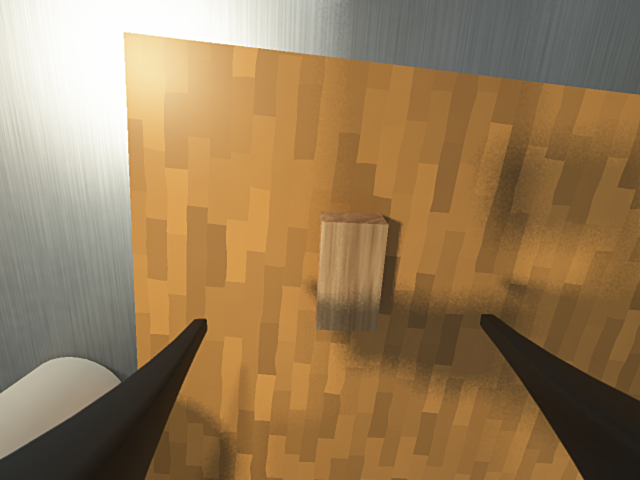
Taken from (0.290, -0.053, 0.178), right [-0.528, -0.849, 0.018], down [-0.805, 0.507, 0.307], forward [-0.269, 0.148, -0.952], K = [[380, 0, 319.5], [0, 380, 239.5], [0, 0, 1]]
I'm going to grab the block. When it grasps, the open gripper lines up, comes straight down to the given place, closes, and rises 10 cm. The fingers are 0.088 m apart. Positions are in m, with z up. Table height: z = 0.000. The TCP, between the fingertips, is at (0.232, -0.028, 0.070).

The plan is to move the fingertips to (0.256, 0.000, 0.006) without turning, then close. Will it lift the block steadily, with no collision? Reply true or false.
false

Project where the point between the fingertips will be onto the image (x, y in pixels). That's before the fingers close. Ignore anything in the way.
(257, 242)

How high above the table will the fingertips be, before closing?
0.006 m
